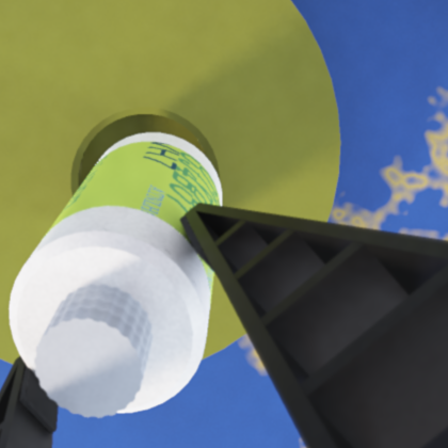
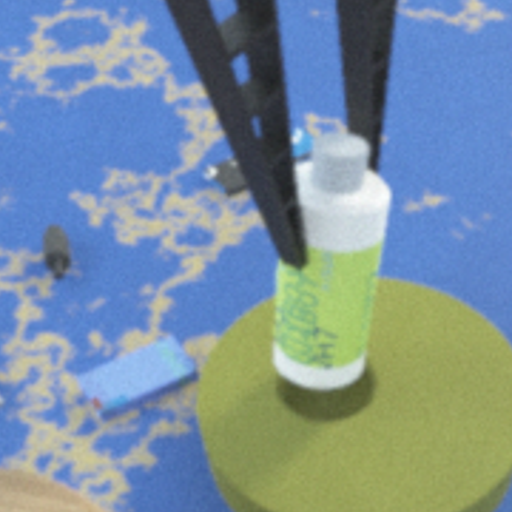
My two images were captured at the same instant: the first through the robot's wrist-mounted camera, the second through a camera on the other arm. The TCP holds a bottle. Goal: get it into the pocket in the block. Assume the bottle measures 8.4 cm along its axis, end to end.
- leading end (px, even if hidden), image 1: (155, 194)
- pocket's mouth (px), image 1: (144, 181)
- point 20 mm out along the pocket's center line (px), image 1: (146, 195)
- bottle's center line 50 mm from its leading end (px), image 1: (124, 275)
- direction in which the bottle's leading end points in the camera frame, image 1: [0.22, -0.25, 0.94]
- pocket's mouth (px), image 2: (326, 382)
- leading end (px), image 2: (318, 363)
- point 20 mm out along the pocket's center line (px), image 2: (325, 347)
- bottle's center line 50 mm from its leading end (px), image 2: (330, 245)
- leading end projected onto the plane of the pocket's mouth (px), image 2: (319, 381)
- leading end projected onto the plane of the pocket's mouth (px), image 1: (154, 187)
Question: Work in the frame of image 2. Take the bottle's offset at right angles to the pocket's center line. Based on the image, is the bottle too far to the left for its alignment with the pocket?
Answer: Yes
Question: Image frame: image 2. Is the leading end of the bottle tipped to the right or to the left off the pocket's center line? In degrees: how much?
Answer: left, 7 degrees
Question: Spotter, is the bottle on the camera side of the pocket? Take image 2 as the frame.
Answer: No
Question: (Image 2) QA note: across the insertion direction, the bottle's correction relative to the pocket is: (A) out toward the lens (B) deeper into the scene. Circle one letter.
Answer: A
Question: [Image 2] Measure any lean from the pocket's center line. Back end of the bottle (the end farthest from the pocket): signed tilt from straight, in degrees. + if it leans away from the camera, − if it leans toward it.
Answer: 10°
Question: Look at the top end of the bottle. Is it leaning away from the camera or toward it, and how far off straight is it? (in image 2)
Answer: Away from the camera, 10 degrees
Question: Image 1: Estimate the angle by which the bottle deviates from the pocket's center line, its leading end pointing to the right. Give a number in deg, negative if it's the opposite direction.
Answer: +9
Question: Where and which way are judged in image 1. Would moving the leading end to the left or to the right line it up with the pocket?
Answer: left
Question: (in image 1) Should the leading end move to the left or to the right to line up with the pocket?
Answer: left
